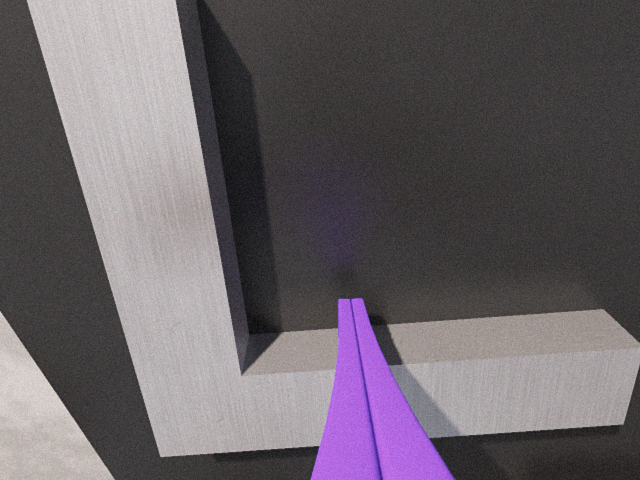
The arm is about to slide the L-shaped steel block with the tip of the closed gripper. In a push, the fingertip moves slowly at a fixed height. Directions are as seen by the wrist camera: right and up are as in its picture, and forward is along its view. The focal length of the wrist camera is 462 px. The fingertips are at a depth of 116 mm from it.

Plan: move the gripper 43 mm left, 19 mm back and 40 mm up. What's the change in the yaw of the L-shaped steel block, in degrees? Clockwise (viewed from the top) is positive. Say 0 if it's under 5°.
-8
